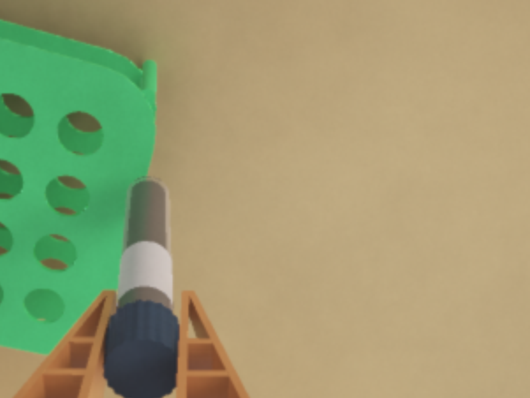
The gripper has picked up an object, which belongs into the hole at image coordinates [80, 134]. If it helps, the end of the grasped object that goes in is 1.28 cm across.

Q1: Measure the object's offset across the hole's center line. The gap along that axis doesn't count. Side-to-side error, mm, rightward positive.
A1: 23 mm

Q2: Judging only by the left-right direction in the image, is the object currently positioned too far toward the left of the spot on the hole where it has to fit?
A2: No

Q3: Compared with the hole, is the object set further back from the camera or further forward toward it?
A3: Further back
